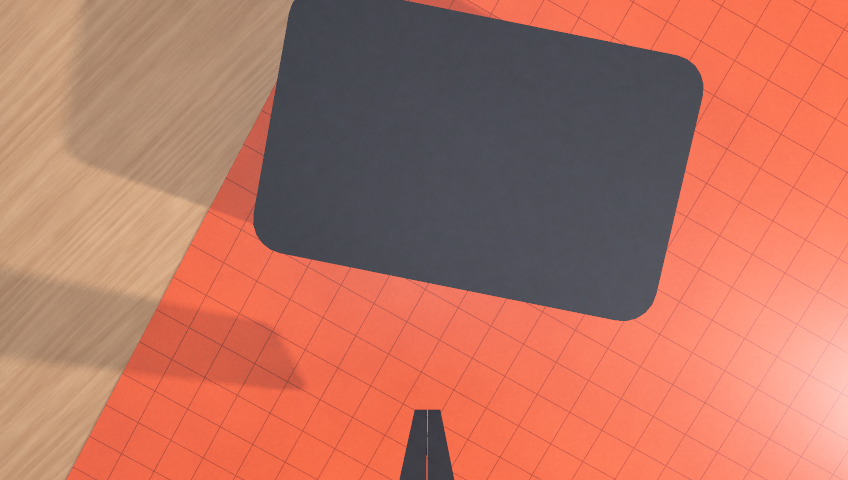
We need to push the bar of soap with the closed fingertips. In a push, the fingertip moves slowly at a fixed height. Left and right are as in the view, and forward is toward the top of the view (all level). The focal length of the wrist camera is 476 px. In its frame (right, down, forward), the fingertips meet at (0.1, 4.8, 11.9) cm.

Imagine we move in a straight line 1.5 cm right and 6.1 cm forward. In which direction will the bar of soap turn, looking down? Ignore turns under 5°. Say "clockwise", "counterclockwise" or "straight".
counterclockwise

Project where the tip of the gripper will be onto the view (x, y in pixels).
(489, 188)
